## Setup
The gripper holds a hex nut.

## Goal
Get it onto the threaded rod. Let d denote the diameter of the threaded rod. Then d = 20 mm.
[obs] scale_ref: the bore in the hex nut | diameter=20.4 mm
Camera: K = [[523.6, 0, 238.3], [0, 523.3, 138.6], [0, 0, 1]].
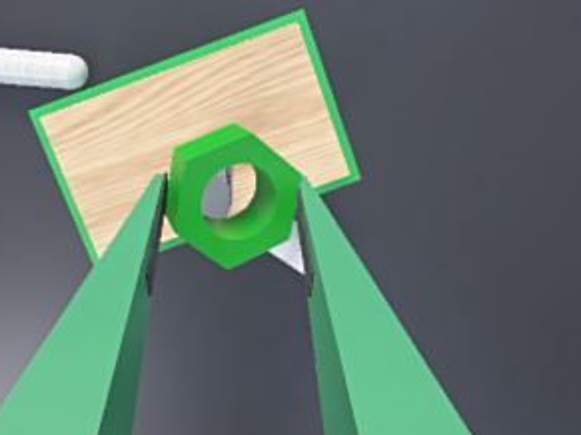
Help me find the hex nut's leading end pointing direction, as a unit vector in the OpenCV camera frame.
[-0.30, -0.19, 0.94]

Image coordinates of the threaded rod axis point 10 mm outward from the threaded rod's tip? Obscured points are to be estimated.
[200, 207]

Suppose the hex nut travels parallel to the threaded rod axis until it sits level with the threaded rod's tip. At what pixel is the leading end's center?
[223, 173]

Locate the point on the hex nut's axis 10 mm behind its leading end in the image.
[232, 194]

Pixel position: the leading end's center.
[222, 184]

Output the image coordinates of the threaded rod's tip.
[201, 199]

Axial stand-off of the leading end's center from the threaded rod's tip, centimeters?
Unclear when looking along the axis: about 0.40 to 2.20 cm. A look from the side would help.

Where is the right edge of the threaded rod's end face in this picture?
[230, 199]

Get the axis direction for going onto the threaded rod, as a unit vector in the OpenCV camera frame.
[-0.01, -0.14, 0.99]

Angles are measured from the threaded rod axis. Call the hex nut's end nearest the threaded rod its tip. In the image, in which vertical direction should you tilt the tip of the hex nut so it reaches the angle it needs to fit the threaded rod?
Down

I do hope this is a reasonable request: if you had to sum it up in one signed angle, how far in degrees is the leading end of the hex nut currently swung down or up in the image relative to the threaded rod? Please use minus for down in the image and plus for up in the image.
+3°

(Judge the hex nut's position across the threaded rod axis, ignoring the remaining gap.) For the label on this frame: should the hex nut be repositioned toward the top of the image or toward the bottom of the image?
Bottom

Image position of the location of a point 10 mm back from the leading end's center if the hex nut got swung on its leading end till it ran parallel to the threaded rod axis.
[221, 193]
